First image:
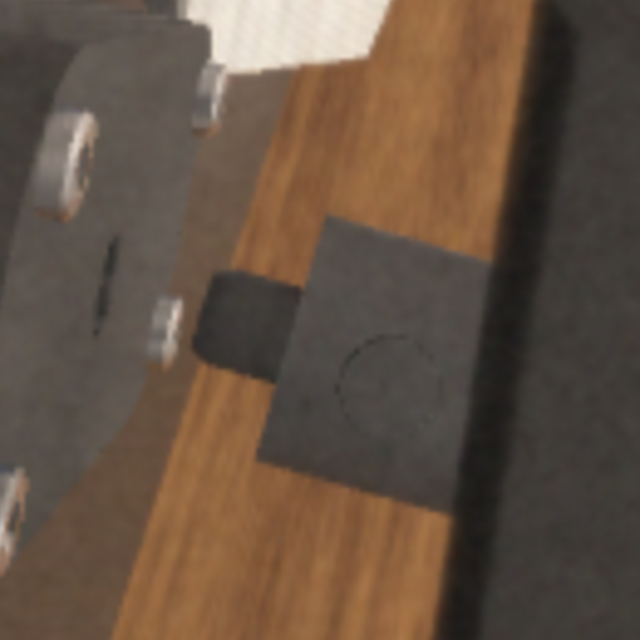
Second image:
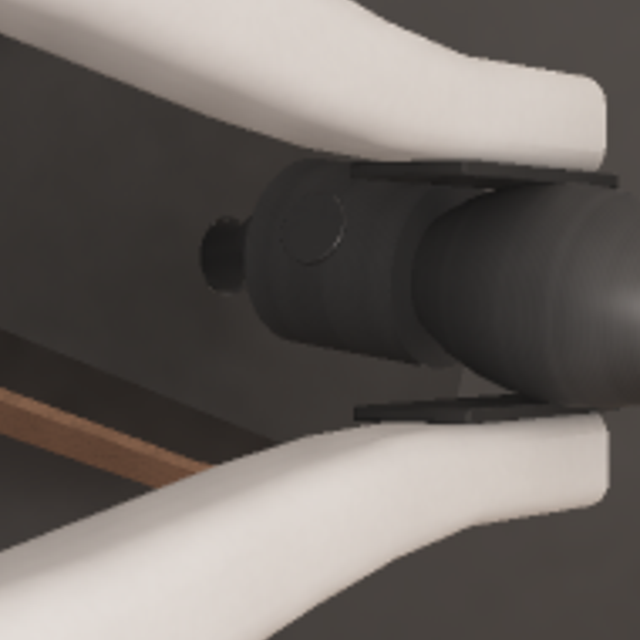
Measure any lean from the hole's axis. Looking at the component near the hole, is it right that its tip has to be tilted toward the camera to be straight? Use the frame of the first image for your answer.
No
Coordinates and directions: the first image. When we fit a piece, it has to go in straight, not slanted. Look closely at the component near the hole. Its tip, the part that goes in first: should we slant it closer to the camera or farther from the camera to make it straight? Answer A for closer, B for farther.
B
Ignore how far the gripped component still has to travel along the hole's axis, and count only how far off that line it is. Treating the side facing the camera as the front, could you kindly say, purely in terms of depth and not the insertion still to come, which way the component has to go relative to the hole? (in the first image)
Toward the back
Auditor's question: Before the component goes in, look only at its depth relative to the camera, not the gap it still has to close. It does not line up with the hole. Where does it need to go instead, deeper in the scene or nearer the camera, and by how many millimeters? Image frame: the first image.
Deeper in the scene, 4 mm
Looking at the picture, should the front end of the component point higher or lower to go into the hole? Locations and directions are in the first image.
lower
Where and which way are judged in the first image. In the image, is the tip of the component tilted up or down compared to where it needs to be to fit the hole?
up
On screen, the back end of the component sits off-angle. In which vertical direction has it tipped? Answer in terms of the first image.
Down
